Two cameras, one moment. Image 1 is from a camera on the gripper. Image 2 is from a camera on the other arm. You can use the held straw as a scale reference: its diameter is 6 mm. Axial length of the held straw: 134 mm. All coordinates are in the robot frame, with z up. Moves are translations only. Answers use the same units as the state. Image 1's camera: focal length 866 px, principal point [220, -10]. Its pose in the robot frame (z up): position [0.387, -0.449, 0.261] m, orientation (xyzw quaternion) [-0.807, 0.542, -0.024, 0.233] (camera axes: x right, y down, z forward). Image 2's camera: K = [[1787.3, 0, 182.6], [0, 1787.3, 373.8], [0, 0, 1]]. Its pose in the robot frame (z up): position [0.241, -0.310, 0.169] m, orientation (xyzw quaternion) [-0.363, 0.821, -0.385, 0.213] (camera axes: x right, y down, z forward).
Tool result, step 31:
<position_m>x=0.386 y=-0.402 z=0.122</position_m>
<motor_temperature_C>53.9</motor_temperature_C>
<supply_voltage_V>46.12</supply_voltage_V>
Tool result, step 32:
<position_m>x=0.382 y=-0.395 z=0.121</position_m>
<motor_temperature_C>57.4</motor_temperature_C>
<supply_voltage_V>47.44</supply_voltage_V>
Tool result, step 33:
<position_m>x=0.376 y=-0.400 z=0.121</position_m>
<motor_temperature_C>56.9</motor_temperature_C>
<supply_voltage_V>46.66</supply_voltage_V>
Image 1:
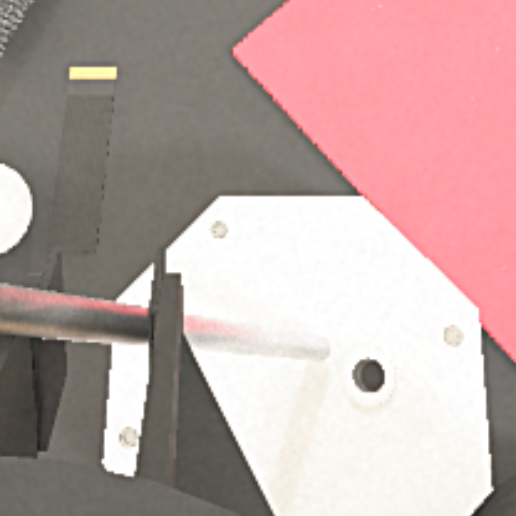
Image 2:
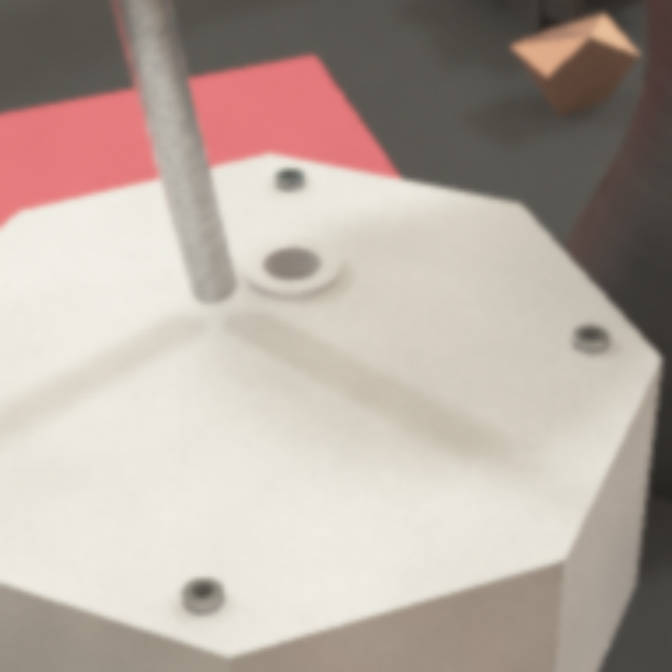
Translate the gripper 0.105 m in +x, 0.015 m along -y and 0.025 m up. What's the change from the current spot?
x=0.105 y=-0.015 z=0.025
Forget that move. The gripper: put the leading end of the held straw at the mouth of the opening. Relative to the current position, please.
x=-0.001 y=-0.012 z=-0.002
